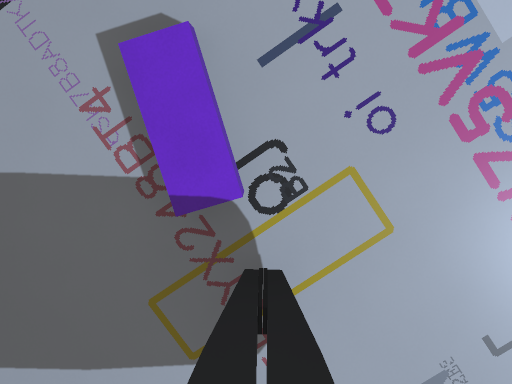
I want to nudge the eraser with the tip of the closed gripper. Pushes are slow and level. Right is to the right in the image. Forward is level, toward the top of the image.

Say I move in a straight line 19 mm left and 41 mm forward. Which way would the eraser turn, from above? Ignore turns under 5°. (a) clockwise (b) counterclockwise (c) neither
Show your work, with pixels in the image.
The push goes from (263, 281) to (205, 161).
In the image, it goes mostly up.
The center of mass is at (185, 121).
The push's line passes through the center of mass.
Pushing up, through the center of mass, slides it with almost no turn.
Answer: c

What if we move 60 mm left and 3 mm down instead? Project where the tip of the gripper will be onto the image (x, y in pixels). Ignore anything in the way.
(91, 276)

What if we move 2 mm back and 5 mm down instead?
(263, 282)
